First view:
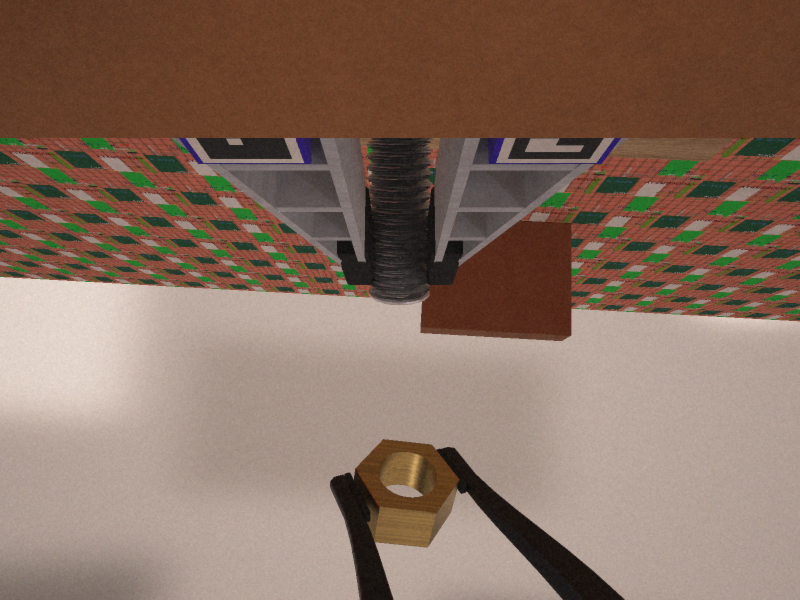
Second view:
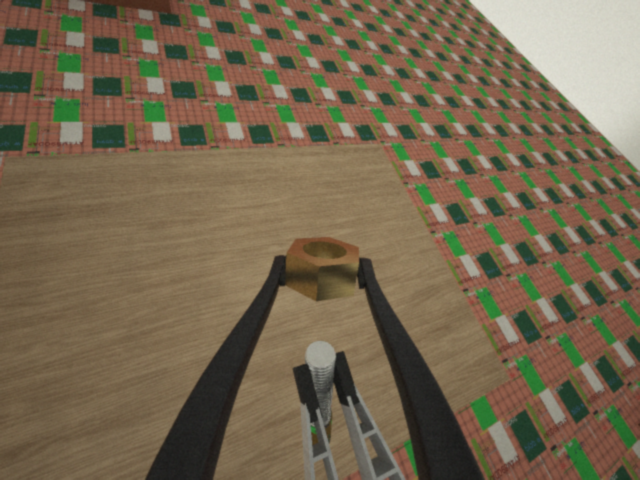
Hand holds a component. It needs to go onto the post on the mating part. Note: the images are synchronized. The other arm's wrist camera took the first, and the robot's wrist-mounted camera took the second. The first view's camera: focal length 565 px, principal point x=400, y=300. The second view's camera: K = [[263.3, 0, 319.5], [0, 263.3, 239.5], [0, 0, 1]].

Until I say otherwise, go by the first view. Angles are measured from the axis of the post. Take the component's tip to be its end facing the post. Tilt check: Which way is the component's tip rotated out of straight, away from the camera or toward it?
The tip is rotated 9° toward the camera.
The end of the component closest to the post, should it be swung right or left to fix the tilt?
It should be swung left.
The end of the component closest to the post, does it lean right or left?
It leans right.
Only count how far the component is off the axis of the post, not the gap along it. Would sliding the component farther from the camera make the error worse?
No
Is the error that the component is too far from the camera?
No
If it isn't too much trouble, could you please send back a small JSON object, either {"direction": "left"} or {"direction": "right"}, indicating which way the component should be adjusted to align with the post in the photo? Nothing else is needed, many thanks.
{"direction": "left"}
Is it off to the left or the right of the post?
right
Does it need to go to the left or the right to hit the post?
left
